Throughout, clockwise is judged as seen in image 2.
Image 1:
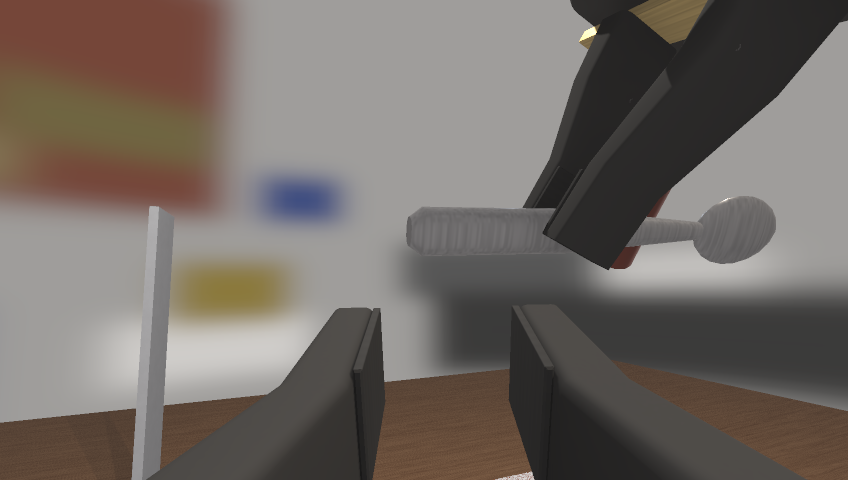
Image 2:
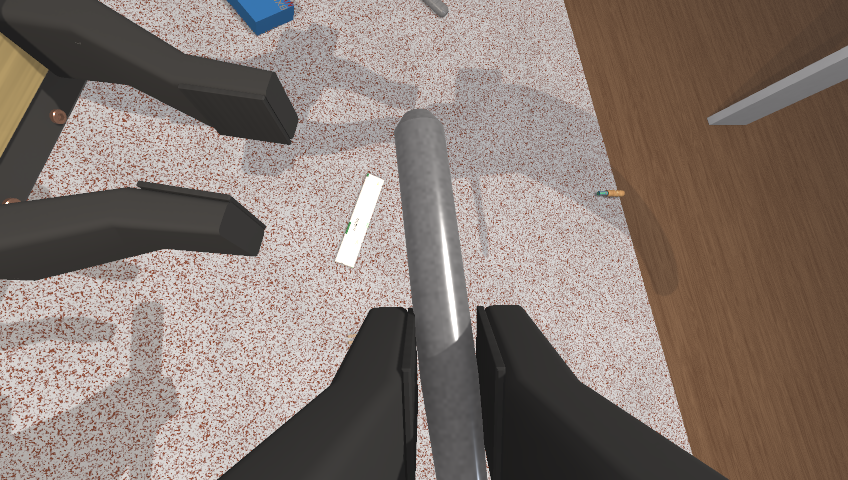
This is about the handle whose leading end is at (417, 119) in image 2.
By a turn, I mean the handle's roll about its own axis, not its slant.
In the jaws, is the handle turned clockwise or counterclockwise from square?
counterclockwise
